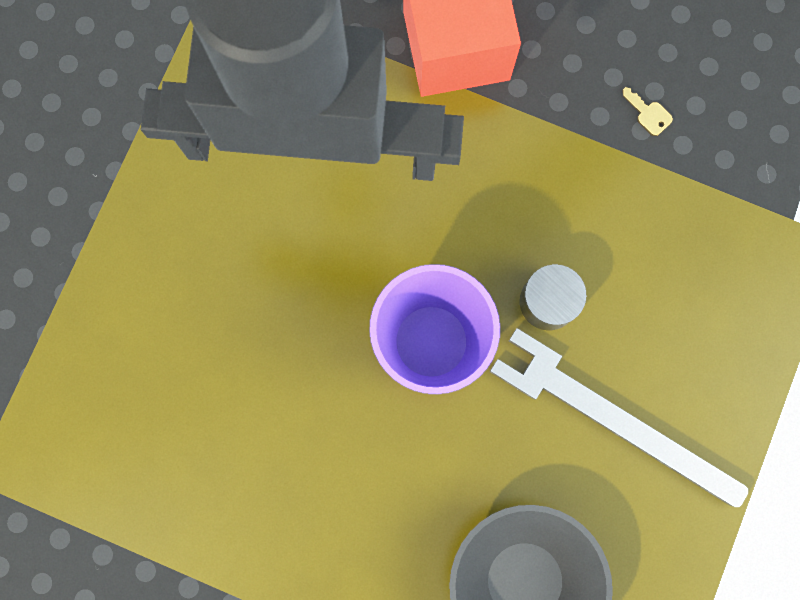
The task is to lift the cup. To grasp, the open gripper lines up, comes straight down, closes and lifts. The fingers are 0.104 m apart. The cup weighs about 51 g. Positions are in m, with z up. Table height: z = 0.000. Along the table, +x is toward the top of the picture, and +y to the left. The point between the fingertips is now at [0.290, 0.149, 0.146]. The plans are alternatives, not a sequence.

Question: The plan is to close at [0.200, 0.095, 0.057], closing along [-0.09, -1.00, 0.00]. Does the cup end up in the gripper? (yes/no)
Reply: yes

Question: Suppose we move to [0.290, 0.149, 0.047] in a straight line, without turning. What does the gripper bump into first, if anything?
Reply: Nothing

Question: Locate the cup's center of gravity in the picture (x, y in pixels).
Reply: [432, 336]

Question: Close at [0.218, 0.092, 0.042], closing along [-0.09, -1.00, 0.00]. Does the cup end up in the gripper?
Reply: Yes.

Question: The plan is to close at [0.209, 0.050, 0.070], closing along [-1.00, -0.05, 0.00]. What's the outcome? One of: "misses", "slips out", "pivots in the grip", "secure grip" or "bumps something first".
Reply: slips out

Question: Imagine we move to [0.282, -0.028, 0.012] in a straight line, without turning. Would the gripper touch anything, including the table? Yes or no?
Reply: No

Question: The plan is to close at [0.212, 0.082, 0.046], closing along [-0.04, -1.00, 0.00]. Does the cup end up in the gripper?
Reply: Yes

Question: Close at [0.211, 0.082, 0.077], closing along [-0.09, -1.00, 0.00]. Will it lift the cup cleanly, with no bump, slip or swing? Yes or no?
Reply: No

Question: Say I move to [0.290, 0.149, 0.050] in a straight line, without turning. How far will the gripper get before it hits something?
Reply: All the way

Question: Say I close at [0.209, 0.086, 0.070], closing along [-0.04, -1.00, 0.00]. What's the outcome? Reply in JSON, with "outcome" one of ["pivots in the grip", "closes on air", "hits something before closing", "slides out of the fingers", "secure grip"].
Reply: {"outcome": "secure grip"}

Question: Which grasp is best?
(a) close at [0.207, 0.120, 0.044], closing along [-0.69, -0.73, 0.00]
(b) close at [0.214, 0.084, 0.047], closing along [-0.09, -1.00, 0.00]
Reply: (b)

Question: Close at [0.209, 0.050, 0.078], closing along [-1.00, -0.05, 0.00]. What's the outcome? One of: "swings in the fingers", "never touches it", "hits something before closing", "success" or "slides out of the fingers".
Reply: never touches it
